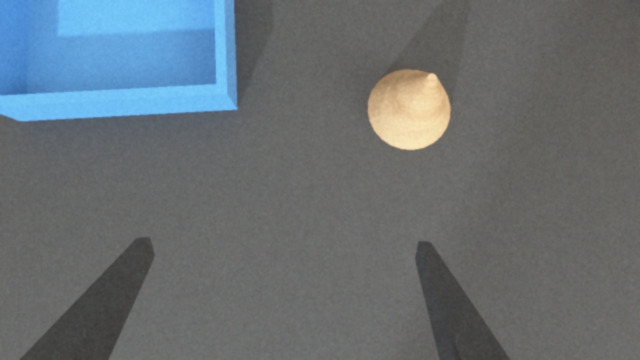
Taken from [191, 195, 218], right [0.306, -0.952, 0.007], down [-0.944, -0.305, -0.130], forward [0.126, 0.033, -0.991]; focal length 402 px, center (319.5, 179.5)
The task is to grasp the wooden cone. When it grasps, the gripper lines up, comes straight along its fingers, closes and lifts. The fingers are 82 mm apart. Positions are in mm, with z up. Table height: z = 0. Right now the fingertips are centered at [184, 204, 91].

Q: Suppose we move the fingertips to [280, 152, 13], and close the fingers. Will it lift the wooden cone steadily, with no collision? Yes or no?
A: Yes

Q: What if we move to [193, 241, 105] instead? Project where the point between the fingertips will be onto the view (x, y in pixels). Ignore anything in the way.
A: [167, 177]

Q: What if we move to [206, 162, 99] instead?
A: [441, 219]

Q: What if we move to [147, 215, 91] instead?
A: [210, 354]

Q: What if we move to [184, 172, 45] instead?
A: [365, 267]

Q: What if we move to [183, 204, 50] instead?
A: [292, 246]

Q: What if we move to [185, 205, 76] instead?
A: [286, 240]

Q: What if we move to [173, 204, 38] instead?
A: [286, 266]

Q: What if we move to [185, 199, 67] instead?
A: [303, 245]
